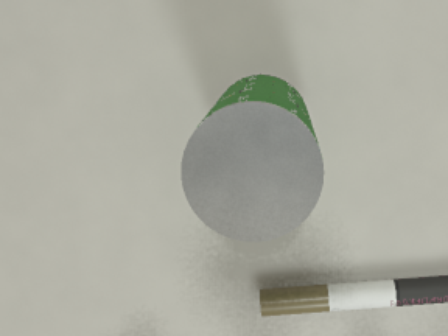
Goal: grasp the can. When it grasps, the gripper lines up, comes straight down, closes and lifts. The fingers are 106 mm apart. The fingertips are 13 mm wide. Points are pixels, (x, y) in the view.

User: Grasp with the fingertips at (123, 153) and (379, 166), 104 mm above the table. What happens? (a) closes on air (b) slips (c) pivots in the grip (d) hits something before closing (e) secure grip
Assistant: e
